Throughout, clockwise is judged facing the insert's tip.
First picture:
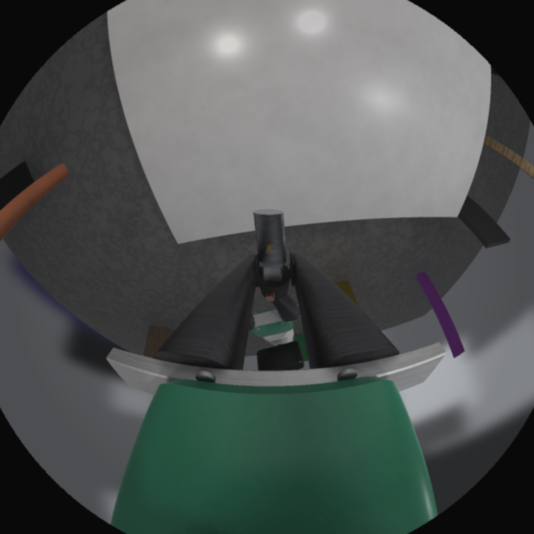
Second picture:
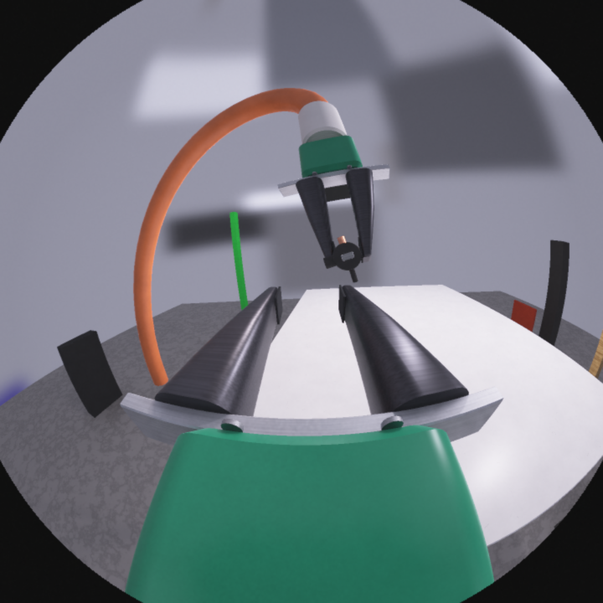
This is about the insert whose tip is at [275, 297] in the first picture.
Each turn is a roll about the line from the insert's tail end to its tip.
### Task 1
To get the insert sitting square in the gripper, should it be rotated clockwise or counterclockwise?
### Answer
Clockwise
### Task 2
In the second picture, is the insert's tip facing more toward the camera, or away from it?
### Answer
Toward
